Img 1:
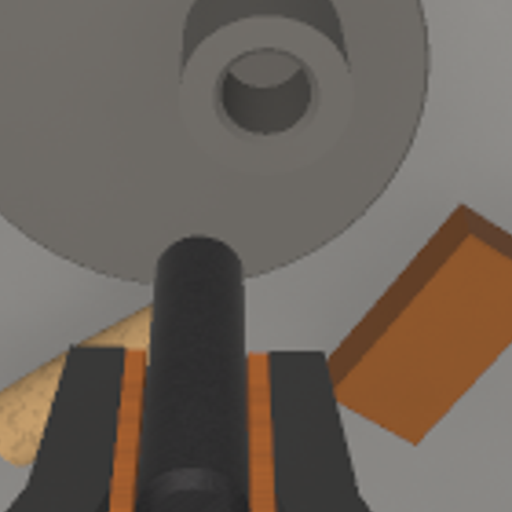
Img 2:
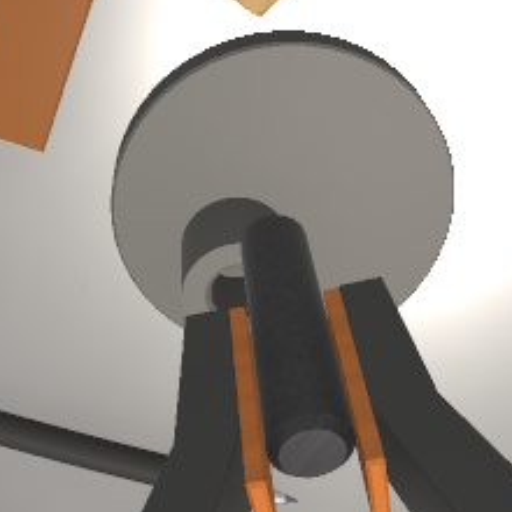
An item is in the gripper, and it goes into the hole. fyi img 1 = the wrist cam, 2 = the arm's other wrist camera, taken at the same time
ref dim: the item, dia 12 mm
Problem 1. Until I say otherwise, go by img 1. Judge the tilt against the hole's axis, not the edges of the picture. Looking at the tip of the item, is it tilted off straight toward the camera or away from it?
Away
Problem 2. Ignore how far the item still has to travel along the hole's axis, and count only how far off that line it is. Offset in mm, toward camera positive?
-18.9 mm
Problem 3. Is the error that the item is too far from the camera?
Yes
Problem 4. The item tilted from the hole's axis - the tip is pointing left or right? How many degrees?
0°
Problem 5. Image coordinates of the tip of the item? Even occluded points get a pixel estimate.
[199, 270]
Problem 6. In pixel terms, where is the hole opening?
[266, 97]
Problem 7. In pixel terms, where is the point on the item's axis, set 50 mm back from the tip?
[193, 497]
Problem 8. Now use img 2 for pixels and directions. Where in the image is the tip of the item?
[273, 239]
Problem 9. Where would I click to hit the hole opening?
[241, 295]
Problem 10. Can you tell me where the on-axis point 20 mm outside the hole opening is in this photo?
[247, 352]
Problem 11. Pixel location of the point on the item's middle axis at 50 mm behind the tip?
[308, 432]
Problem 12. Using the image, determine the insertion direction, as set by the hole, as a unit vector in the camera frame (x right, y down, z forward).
[0.01, -0.41, 0.91]
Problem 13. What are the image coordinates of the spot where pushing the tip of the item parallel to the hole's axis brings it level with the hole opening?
[266, 203]
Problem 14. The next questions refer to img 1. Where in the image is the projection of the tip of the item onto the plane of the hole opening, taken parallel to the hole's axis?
[200, 217]
